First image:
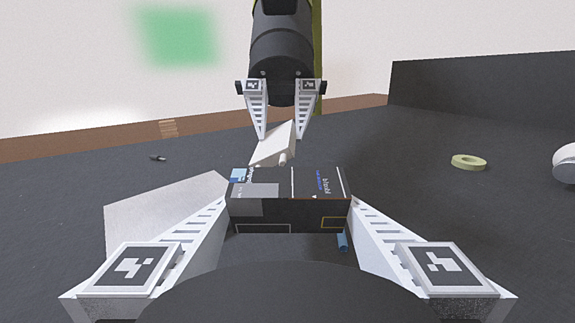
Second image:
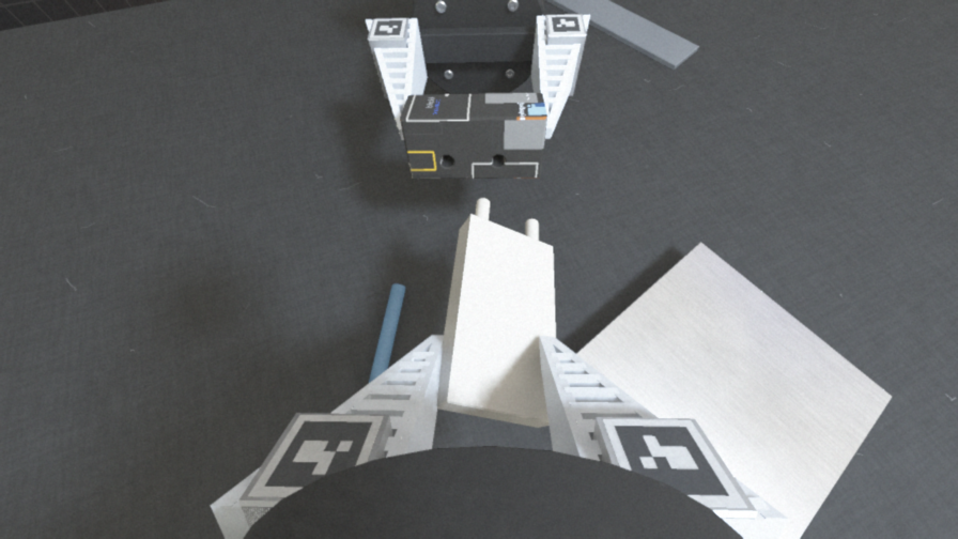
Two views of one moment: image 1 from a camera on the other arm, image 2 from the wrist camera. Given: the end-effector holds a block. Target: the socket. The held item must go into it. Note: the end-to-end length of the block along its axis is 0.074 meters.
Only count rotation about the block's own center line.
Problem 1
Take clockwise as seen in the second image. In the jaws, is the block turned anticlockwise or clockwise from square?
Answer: Clockwise

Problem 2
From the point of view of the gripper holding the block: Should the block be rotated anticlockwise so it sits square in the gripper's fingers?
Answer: Yes

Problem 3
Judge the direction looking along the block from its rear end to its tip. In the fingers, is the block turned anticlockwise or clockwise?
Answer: Clockwise
